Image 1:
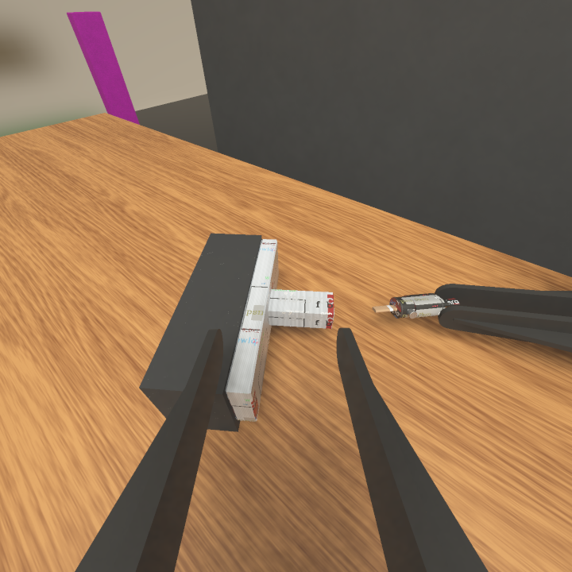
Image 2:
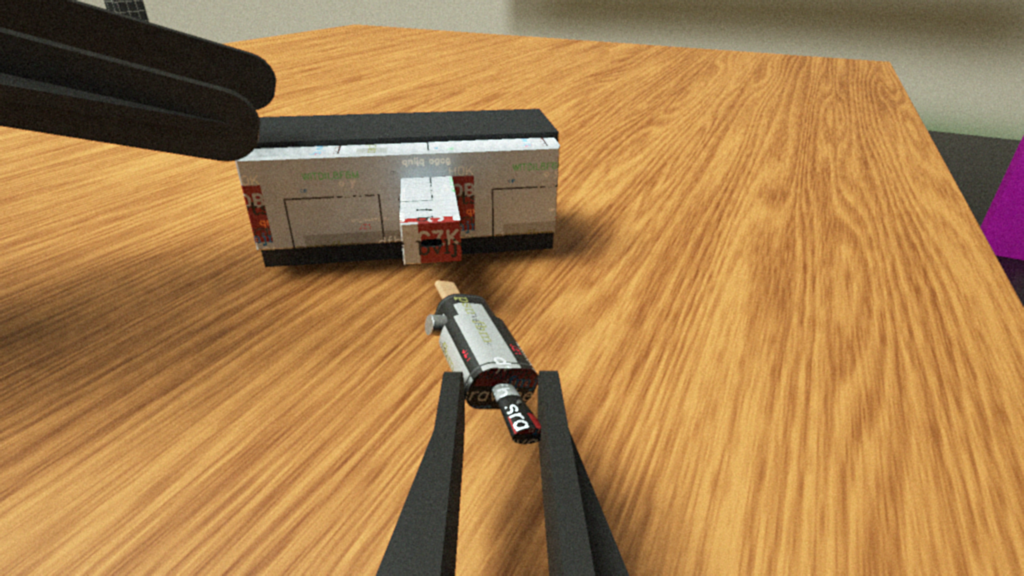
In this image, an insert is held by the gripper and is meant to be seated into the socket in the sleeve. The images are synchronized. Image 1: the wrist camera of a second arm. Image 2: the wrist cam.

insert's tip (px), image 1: [373, 309]
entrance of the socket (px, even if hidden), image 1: [332, 310]
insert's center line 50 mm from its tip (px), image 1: [441, 303]
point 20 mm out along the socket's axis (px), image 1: [362, 312]
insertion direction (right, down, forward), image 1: [-1.00, -0.05, 0.07]
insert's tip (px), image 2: [444, 284]
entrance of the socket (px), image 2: [431, 242]
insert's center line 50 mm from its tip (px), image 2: [509, 400]
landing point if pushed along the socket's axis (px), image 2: [439, 242]
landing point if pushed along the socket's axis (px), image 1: [332, 307]
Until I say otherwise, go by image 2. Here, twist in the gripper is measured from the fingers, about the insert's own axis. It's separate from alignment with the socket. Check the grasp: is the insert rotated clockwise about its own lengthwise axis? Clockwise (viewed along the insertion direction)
yes
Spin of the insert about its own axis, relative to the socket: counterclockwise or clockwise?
clockwise
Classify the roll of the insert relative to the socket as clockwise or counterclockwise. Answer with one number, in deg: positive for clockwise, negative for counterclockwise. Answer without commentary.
20
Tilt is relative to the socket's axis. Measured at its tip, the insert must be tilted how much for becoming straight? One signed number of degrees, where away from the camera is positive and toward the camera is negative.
+4°
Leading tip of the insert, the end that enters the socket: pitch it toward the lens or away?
Away
